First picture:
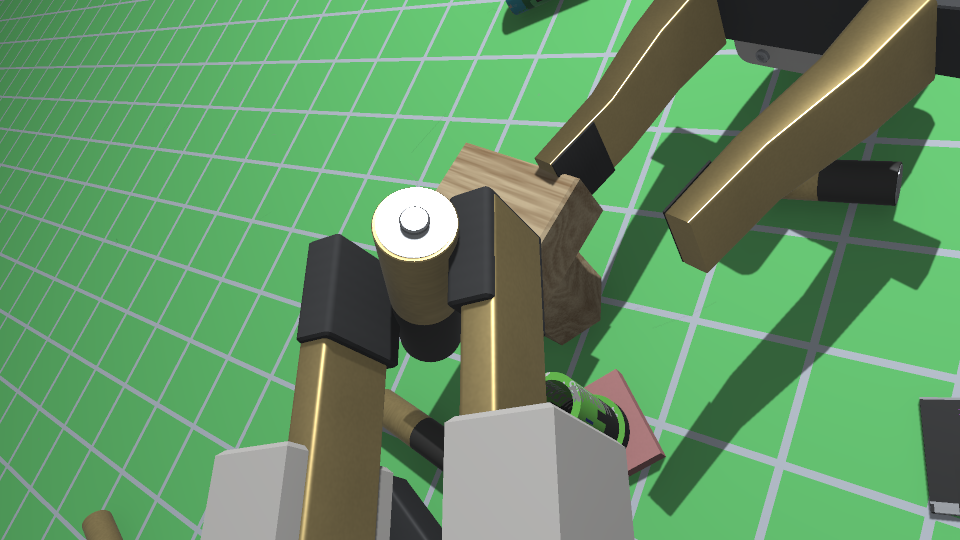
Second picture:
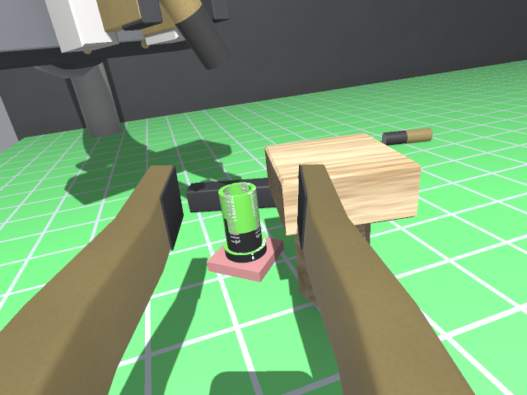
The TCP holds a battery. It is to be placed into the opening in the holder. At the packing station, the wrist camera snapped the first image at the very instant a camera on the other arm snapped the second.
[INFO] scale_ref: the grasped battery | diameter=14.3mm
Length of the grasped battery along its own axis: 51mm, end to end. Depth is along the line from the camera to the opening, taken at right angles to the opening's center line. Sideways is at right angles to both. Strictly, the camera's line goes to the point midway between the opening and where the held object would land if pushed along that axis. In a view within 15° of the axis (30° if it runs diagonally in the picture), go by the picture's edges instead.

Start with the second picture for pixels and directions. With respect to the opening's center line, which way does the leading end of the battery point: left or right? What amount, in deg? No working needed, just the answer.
right, 25.2°
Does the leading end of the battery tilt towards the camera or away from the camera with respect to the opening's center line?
away
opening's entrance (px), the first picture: (549, 404)
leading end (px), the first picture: (431, 333)
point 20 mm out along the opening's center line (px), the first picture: (519, 386)
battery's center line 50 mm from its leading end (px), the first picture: (414, 222)
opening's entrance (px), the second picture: (237, 189)
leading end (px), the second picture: (218, 60)
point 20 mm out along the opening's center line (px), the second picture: (231, 154)
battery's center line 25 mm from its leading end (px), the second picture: (184, 8)
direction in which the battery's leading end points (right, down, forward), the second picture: [0.47, 0.61, 0.63]
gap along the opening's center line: 65.1 mm
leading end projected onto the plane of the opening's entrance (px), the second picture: (237, 189)
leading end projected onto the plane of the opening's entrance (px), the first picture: (549, 404)
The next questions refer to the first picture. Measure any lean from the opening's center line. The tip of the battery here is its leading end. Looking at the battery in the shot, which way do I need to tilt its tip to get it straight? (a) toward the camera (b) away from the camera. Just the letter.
a
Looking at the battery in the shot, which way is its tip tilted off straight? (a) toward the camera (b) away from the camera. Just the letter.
b
